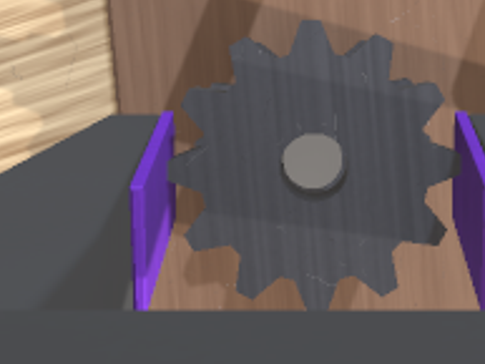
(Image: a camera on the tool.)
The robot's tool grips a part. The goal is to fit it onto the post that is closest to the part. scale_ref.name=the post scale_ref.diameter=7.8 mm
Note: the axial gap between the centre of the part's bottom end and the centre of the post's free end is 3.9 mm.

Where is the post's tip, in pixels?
(312, 159)
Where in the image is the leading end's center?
(314, 160)
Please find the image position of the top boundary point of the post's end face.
(312, 129)
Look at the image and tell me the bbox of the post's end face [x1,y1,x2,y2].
[283, 129, 342, 188]
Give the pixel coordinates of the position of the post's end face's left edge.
(283, 159)
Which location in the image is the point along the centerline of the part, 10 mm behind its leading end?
(314, 166)
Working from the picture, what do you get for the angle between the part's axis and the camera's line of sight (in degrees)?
4 degrees
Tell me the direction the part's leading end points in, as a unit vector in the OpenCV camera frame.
[0.00, -0.07, 1.00]
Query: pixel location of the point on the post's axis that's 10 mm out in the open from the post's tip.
(312, 164)
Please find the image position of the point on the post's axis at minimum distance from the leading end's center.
(312, 161)
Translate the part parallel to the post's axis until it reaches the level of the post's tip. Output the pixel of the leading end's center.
(314, 158)
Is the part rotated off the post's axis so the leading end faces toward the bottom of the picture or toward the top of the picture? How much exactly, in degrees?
0 degrees
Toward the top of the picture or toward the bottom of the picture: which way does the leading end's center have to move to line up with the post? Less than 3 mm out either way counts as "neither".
neither
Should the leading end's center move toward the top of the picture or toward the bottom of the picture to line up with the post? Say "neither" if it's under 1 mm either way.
neither
